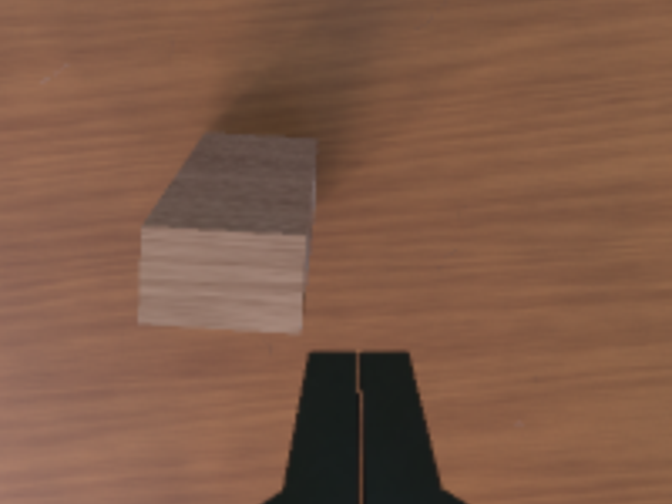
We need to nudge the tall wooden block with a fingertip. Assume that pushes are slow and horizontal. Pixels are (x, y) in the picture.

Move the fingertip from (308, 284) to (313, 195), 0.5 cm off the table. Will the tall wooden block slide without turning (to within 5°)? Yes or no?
No
